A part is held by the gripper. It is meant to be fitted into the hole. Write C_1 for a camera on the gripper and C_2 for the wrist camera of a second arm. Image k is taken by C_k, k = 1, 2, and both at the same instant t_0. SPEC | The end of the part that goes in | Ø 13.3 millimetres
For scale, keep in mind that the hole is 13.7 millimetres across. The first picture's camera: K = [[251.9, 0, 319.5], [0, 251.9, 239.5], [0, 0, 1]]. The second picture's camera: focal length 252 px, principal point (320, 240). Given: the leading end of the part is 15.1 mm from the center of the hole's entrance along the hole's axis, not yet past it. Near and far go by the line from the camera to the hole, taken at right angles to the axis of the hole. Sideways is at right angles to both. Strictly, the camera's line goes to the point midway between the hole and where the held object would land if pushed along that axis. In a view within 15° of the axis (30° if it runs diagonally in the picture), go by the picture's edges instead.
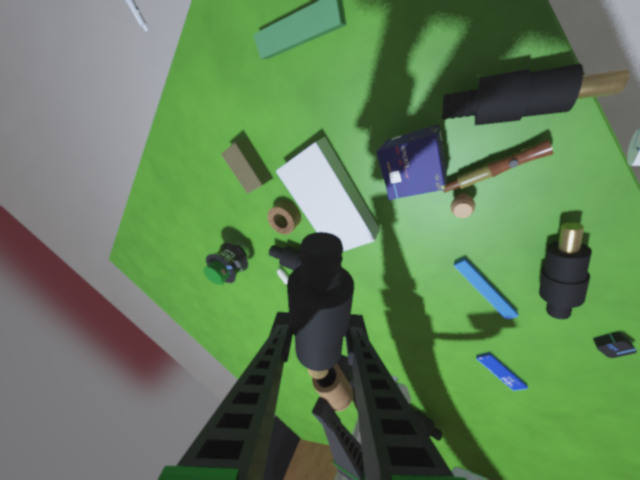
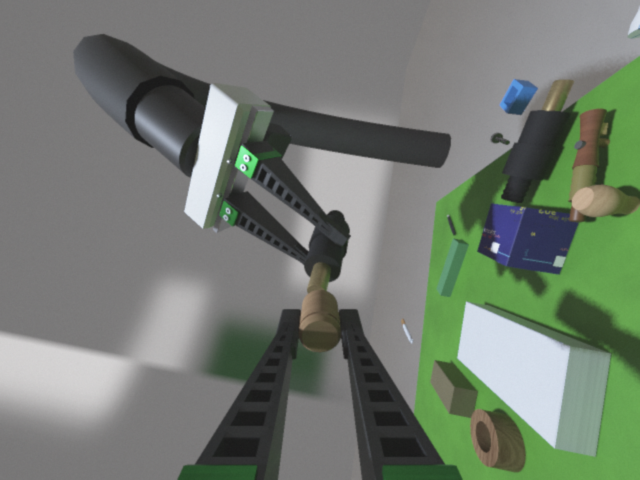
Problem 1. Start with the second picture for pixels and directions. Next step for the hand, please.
Swing the part's tail end 10° to the left and 20° further from the camera, pivoting on its tip. Move the part 0.2 cm to the right and 0.1 cm further from the camera. Then slide it straight in.
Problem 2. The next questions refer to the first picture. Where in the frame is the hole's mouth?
(326, 376)
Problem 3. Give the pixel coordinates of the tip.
(317, 368)
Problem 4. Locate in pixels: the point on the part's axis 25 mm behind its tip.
(318, 345)
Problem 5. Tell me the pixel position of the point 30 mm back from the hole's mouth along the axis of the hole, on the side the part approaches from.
(309, 351)
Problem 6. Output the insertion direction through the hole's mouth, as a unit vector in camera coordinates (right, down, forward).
[0.35, 0.78, 0.52]
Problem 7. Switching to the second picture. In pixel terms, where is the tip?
(316, 292)
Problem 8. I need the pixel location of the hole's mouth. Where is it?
(319, 305)
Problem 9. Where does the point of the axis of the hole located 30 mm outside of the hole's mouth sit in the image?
(319, 283)
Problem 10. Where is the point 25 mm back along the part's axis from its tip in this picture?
(322, 267)
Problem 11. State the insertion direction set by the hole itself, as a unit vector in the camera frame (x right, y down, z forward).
[0.00, 0.28, -0.96]
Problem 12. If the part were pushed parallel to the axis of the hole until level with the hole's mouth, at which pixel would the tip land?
(316, 303)
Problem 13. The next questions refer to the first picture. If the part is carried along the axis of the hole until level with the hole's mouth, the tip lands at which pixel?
(326, 380)
